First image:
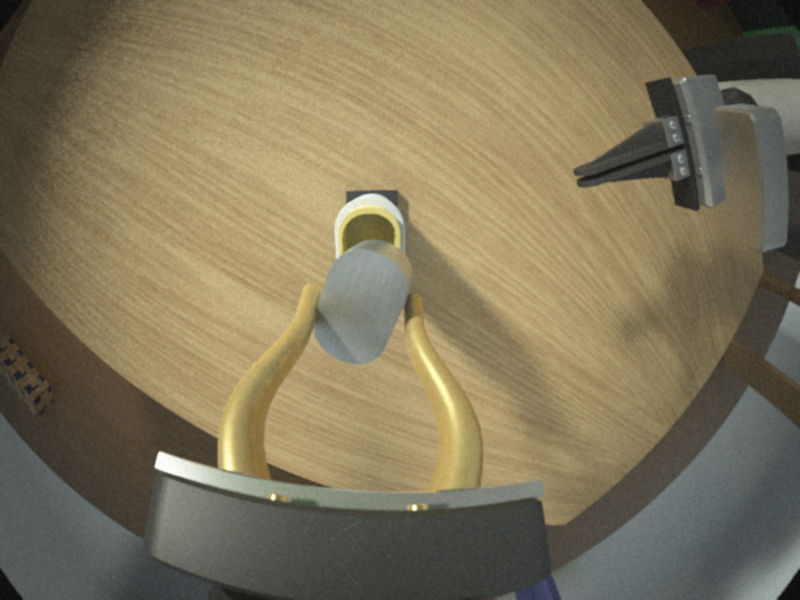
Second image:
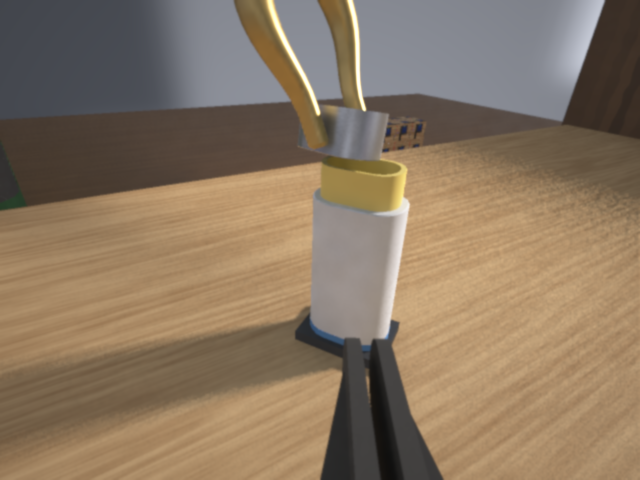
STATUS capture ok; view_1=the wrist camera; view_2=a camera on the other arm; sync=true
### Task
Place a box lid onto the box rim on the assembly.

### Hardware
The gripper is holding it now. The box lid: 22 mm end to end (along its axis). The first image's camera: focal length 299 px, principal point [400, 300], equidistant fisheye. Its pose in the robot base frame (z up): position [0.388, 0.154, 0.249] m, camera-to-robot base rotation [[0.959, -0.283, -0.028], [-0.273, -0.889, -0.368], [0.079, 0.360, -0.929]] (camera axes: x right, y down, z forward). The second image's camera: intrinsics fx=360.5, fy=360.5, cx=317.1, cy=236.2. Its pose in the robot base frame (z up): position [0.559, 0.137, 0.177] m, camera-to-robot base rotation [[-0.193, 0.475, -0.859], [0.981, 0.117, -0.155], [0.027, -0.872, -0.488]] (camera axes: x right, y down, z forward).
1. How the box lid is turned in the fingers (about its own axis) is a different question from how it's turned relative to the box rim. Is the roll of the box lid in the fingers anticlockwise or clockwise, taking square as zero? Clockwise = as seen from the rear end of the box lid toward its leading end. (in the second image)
clockwise
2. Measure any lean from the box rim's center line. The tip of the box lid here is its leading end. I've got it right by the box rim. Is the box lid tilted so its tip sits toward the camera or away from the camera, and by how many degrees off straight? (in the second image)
Tip toward the camera, 10°
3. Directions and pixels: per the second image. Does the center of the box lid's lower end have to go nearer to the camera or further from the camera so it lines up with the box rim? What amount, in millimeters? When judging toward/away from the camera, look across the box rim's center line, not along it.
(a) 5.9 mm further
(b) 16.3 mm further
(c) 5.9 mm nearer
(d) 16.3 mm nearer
c
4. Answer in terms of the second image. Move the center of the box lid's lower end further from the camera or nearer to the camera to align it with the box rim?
nearer
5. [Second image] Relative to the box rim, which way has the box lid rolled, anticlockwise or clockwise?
clockwise
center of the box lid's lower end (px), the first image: [369, 292]
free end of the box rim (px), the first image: [369, 257]
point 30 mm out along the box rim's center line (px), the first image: [368, 276]
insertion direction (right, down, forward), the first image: [-0.08, -0.36, 0.93]
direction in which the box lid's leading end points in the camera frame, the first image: [0.12, -0.34, 0.93]
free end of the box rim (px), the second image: [363, 164]
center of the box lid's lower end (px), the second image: [337, 152]
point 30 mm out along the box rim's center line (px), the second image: [368, 103]
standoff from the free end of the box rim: 3.7 mm
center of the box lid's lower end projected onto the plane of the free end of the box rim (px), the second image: [337, 159]
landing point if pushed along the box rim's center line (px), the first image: [369, 289]
